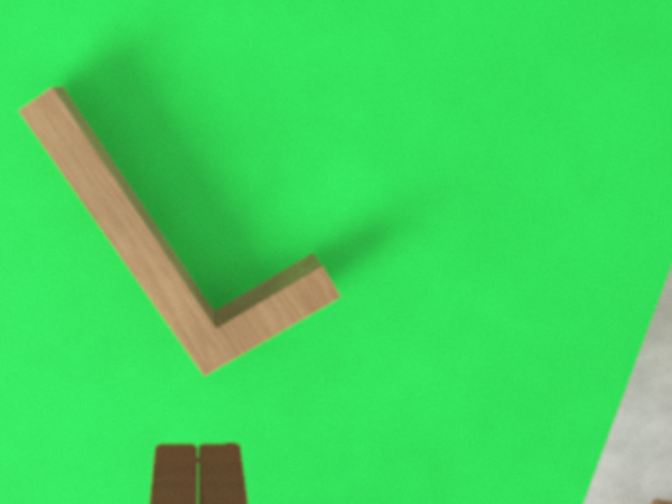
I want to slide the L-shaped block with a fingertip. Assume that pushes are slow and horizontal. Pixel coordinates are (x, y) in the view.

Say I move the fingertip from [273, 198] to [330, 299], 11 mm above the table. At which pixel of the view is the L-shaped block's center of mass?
[175, 255]

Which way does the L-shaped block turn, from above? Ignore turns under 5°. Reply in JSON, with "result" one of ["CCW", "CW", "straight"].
{"result": "CW"}
